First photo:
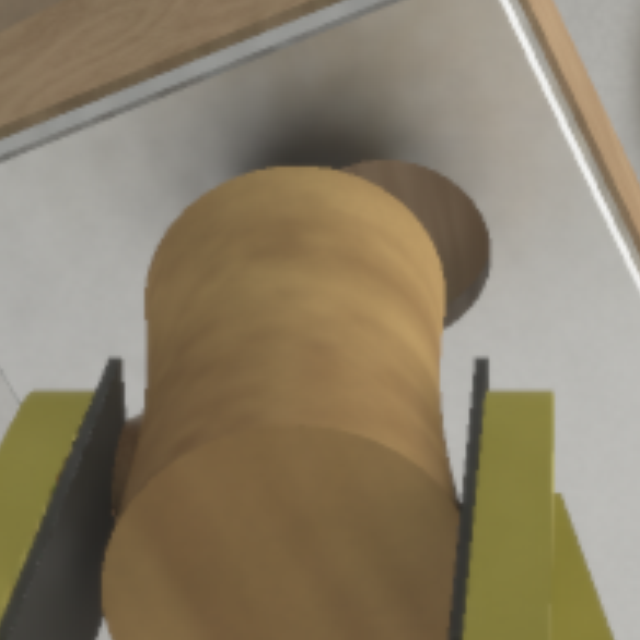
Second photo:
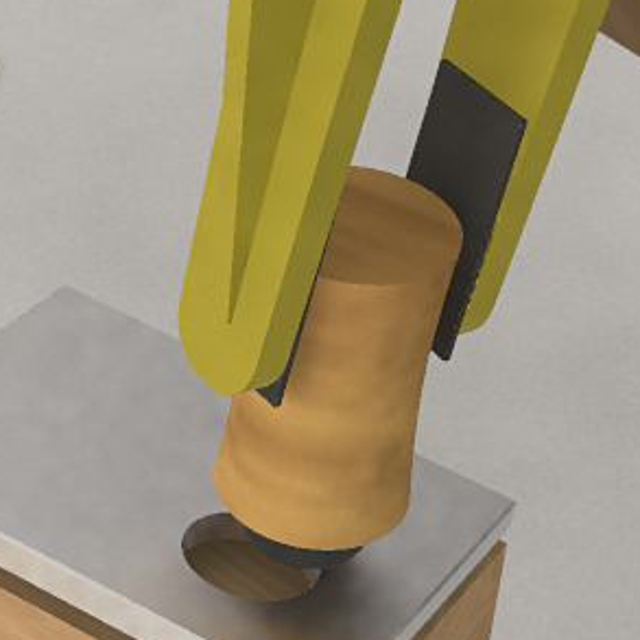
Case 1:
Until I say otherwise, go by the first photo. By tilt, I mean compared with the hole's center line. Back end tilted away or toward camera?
toward
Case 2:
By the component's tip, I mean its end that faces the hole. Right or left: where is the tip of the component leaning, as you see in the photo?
left
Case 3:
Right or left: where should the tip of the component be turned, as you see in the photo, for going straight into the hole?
right
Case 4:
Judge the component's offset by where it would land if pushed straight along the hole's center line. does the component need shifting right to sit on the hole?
yes
